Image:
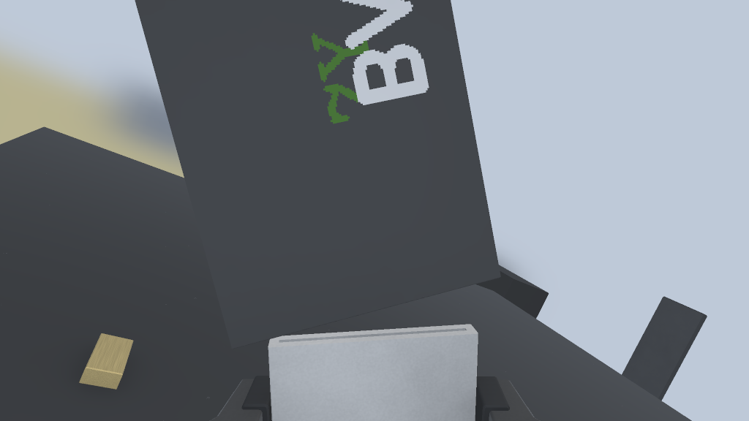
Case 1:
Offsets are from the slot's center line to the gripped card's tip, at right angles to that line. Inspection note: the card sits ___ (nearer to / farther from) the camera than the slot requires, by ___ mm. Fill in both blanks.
Nearer to, 38 mm
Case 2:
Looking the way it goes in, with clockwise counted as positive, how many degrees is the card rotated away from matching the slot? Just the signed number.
-2
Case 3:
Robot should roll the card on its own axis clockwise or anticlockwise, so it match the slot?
clockwise
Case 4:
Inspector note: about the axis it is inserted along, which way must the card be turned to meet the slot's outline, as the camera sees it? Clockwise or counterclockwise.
clockwise
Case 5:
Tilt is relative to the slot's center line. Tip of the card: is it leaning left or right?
Right.
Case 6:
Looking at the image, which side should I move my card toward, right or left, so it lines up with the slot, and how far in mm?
Right, 1 mm
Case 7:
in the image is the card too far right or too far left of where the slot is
too far left
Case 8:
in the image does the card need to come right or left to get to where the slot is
right
